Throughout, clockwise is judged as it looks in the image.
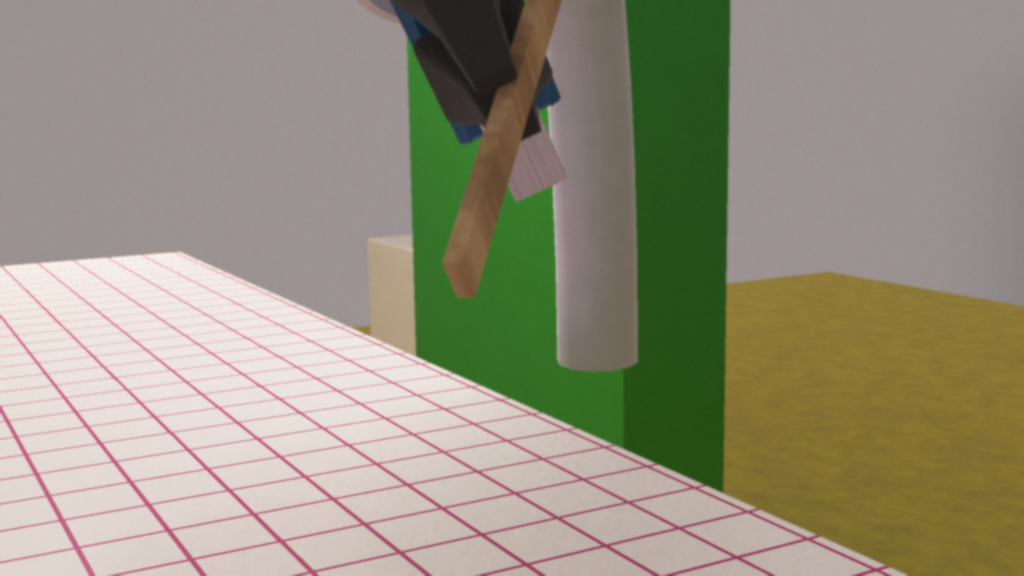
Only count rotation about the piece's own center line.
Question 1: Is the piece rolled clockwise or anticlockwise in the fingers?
clockwise
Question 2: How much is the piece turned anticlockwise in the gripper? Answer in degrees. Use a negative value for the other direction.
-8
